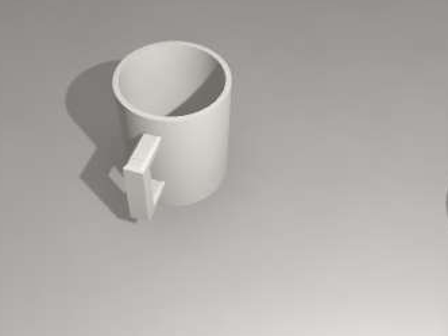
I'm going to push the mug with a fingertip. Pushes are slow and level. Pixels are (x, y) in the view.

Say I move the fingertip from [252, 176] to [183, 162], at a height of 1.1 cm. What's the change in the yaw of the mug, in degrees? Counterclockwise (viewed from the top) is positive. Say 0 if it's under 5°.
0
